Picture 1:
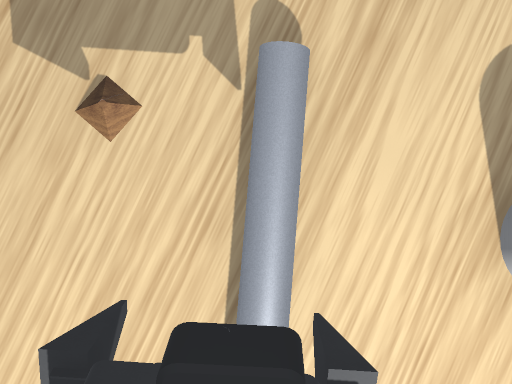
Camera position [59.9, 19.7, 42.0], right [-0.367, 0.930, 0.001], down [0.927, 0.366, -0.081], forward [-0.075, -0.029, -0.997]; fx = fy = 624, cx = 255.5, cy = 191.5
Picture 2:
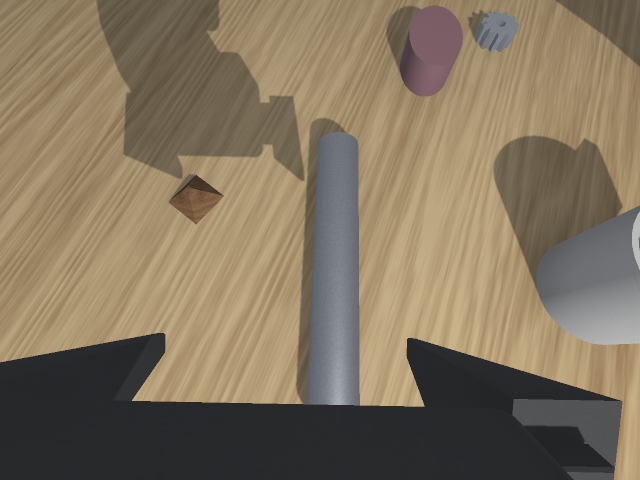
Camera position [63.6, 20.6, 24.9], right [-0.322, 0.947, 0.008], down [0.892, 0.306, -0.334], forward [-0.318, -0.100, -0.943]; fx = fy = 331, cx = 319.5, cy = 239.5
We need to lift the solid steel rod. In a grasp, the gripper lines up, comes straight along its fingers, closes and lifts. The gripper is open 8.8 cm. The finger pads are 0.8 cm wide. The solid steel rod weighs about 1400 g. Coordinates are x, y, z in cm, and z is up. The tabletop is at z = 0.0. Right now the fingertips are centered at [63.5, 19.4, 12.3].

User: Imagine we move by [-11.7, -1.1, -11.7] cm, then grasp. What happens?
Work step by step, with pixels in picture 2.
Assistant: Open fingertips: [283, 201] and [391, 203]
Their height above the table: 0.6 cm
Way in: clear.
The fingers overlap it by 3.2 cm from their tips.
Width at the pads: 3.3 cm
Once gripped, the pads press on it head-on.
Weight: about 1400 g
Center of mass: [335, 265]
That's more twist than the pads can resist.
Answer: It swings in the fingers, since they grip too far from its center of mass.
